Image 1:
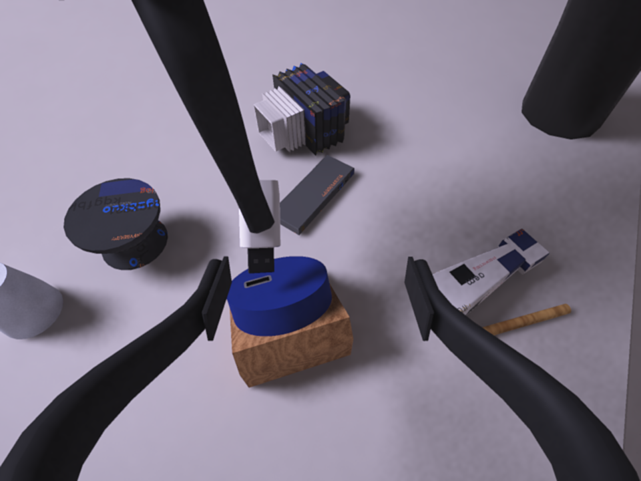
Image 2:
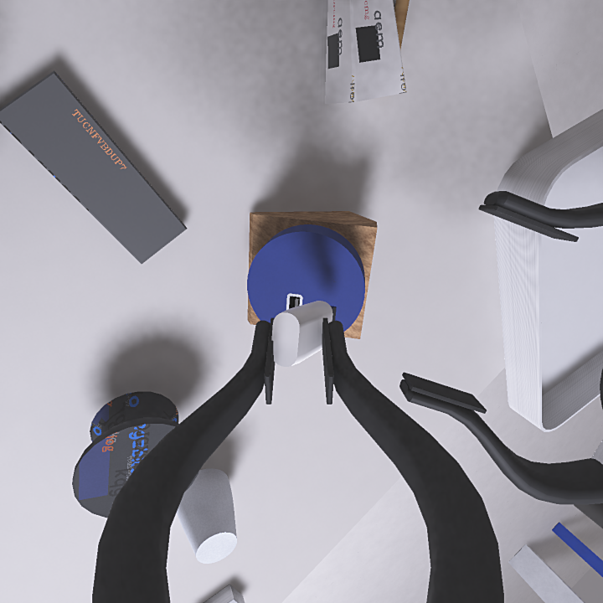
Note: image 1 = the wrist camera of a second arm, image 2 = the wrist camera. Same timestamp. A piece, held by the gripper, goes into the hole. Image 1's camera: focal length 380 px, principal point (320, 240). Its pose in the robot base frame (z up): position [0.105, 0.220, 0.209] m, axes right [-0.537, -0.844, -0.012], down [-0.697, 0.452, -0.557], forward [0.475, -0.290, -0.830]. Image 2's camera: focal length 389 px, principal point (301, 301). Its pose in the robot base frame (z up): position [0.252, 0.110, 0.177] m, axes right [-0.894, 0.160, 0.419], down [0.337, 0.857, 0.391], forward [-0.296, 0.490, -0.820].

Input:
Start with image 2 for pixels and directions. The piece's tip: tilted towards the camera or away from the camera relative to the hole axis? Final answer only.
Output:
Away
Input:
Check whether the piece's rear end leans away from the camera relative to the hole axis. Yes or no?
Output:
No
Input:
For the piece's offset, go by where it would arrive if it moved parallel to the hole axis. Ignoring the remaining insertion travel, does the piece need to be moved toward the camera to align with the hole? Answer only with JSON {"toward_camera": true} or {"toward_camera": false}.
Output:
{"toward_camera": false}
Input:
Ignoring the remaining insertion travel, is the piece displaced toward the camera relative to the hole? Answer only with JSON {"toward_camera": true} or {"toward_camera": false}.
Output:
{"toward_camera": true}
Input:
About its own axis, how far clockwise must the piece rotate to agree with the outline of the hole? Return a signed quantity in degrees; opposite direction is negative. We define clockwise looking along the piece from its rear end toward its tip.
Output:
+3
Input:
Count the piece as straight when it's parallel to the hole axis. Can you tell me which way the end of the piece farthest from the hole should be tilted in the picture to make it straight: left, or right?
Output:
Right
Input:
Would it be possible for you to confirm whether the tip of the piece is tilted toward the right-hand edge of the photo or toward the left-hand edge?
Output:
It is tilted toward the right-hand edge.
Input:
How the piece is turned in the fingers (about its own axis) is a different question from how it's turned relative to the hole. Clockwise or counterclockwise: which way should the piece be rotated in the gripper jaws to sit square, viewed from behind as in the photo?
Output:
Counterclockwise
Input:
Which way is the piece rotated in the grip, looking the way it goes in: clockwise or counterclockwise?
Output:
clockwise
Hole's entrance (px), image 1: (257, 281)
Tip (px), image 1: (261, 272)
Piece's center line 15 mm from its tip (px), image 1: (260, 240)
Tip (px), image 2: (330, 319)
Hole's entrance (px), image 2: (294, 308)
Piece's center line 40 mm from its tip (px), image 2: (288, 338)
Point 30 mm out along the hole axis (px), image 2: (281, 339)
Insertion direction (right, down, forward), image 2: [0.15, -0.38, 0.91]
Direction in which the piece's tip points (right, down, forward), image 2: [0.41, -0.11, 0.91]
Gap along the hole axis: 13.3 mm
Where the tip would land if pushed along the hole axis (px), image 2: (332, 307)
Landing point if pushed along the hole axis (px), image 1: (267, 295)
